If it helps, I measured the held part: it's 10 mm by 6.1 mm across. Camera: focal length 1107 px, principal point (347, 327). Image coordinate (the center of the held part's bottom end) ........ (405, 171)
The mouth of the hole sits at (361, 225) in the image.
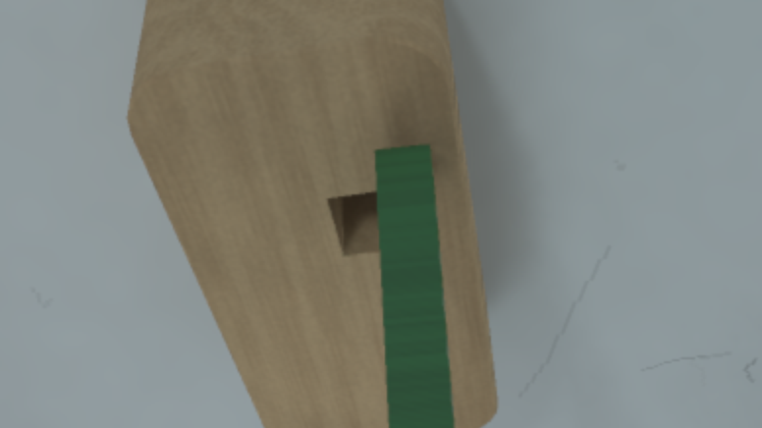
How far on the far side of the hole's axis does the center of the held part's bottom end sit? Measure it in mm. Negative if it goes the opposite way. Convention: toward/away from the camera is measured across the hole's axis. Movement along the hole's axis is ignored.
-10.9
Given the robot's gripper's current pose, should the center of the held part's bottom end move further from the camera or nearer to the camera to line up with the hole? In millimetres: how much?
Further, 10.9 mm
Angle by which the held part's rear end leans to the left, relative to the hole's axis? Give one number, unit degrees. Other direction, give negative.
0
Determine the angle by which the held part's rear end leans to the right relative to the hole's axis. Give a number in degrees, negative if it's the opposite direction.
0
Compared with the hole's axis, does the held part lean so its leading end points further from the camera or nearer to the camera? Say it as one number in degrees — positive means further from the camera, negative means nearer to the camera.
-9
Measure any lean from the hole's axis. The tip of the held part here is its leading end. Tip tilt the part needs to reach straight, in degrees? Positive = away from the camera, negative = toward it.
+9°
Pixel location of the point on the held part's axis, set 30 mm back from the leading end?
(422, 411)
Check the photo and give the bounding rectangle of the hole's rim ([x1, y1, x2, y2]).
[327, 191, 394, 256]
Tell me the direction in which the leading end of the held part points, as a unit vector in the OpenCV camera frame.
[-0.03, -0.87, 0.49]
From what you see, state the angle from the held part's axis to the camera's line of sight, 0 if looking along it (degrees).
53 degrees
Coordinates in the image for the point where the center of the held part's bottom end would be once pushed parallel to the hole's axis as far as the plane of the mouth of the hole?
(405, 157)
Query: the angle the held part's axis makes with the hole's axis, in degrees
9 degrees
